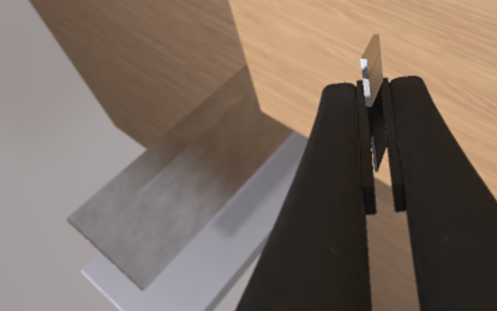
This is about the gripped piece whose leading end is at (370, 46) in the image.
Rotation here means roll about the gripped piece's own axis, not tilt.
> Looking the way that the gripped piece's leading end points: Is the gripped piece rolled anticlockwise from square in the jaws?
Yes
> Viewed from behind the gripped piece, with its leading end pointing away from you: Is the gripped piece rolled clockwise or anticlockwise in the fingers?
Anticlockwise
